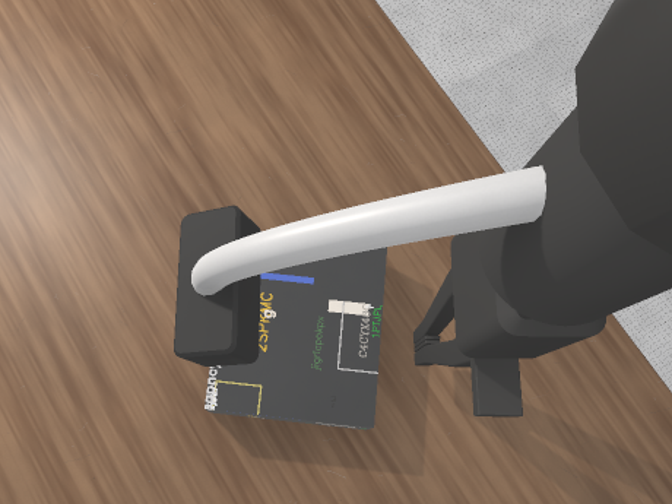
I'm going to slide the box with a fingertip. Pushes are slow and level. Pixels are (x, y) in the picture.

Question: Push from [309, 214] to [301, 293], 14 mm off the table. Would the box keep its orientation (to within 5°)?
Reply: Yes
